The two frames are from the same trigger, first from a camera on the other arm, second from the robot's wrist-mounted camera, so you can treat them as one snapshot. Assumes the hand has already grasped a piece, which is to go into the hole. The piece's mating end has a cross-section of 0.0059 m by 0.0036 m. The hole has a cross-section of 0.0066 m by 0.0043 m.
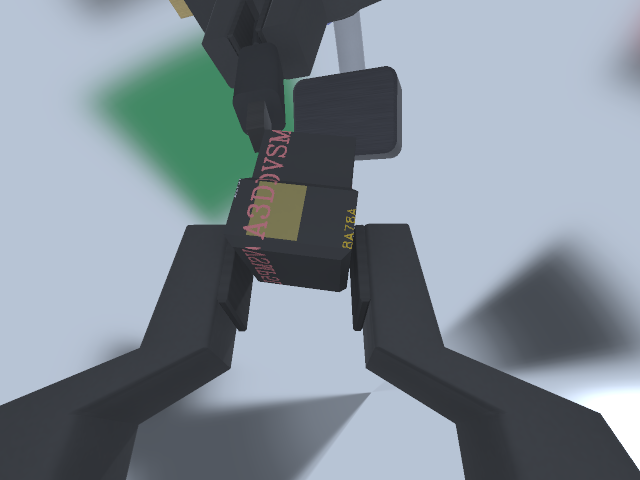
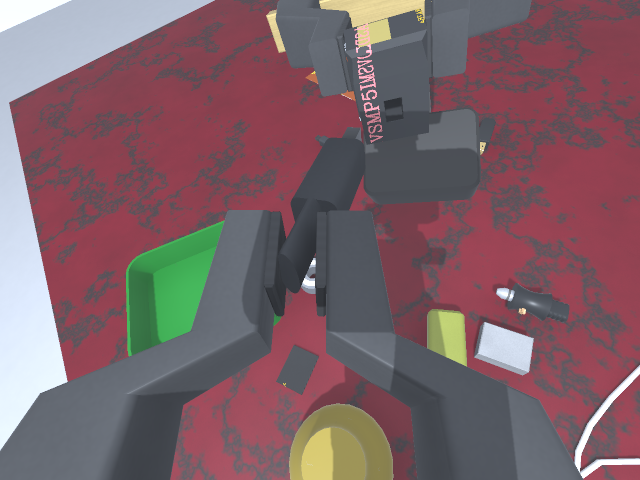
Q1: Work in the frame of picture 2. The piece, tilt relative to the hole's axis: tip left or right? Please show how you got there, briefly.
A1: Tip at [354, 136]
30 mm back along its center line: [320, 208]
If it were straight, that would be at [360, 229]
The difference has a component of 34.8 px left
At about 4.5 px/mm, that's 34.8 / 4.5 = 7.7 mm
Its tail end leans asin(7.7 / 30) = 15° that way, so its tip points right
Answer: Right
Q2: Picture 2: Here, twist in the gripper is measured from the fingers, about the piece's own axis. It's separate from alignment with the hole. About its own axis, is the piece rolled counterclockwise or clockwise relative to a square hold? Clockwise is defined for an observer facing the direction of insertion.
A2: Counterclockwise
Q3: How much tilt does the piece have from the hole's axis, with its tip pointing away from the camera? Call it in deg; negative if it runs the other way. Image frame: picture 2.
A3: 14
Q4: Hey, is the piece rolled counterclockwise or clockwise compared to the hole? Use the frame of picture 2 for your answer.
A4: Clockwise
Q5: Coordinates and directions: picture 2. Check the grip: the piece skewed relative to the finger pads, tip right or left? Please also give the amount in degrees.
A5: 17° right
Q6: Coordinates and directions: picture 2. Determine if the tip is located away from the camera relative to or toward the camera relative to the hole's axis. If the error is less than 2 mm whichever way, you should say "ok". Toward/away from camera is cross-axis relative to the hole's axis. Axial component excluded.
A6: Away
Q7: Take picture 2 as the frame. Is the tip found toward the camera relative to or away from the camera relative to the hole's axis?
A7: Away
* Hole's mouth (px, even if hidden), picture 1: [313, 165]
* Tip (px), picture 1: [259, 140]
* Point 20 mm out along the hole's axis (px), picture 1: [326, 95]
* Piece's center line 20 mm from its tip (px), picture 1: [260, 90]
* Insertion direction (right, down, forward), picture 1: [-0.14, 0.91, -0.40]
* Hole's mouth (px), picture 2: [393, 110]
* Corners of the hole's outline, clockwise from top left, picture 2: [383, 101], [401, 97], [403, 118], [386, 122]
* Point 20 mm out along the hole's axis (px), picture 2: [403, 168]
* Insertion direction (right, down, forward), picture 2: [0.01, -0.85, 0.52]
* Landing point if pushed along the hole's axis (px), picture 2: [354, 133]
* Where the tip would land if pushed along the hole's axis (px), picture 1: [257, 145]
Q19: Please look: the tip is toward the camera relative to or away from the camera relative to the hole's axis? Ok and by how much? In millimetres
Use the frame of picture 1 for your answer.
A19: 1.7 mm toward
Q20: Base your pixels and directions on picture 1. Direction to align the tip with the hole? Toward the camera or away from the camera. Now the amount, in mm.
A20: 1.7 mm away
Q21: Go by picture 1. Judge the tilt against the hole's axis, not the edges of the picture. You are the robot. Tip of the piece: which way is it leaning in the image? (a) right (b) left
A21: a
